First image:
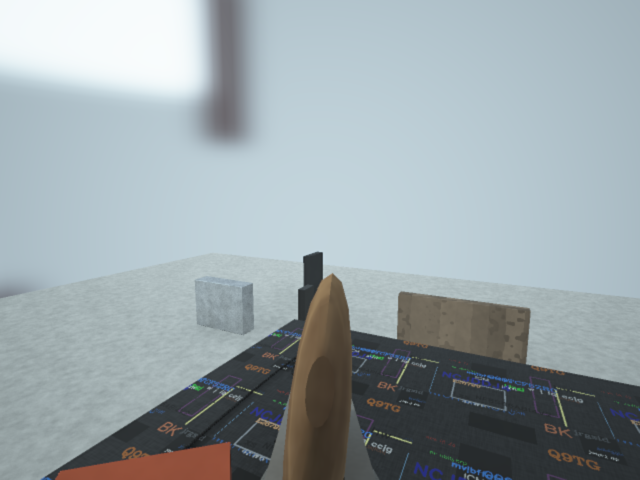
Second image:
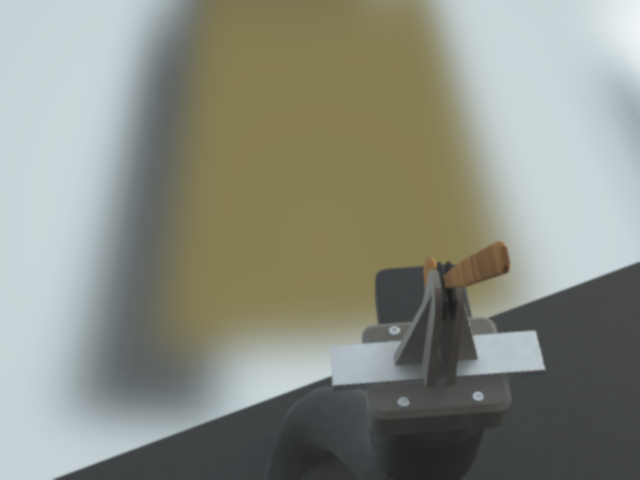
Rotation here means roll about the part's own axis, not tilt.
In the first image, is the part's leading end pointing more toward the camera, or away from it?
away
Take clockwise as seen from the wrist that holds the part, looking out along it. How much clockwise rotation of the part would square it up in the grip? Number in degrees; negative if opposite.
-6.1
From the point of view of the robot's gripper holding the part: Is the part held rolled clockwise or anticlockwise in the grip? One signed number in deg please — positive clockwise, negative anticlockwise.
+6.1
